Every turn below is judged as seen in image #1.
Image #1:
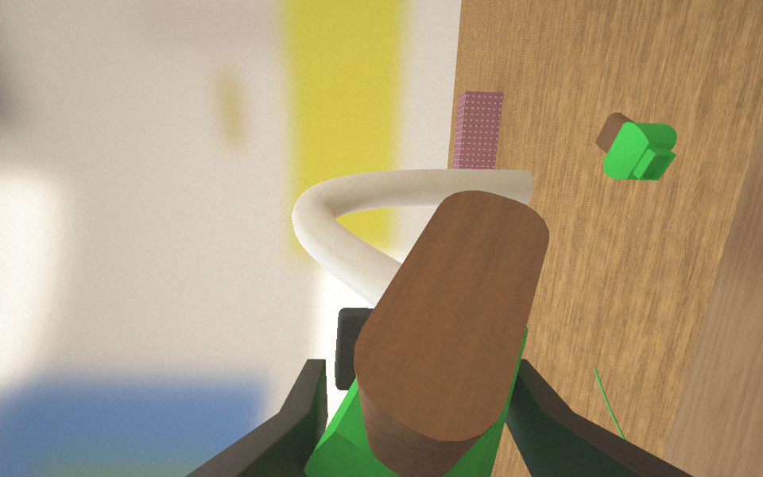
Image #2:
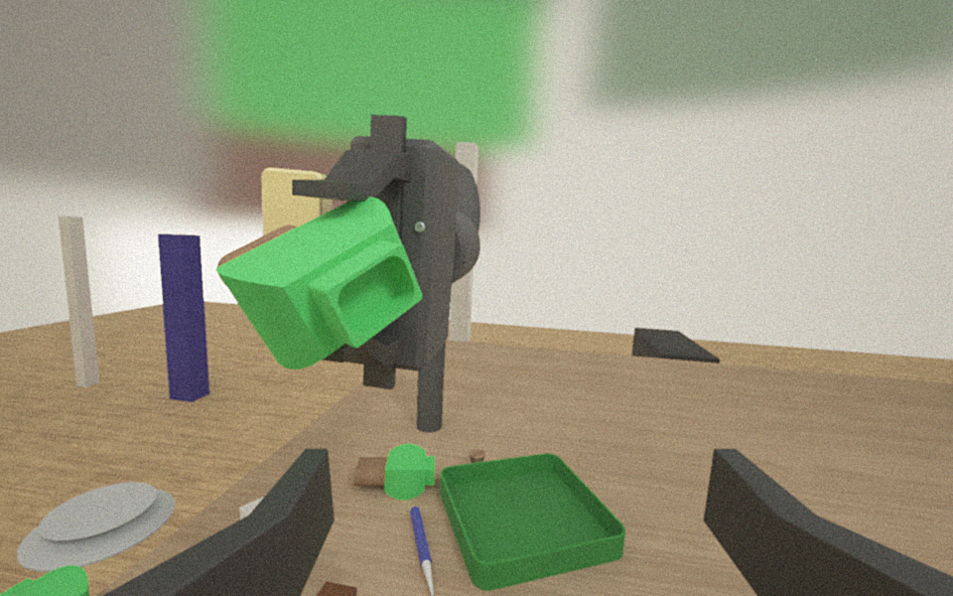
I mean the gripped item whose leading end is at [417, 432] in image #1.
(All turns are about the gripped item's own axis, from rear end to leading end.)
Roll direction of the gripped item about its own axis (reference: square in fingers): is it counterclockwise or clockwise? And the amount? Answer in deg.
28° clockwise
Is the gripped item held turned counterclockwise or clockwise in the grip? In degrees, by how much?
28° clockwise
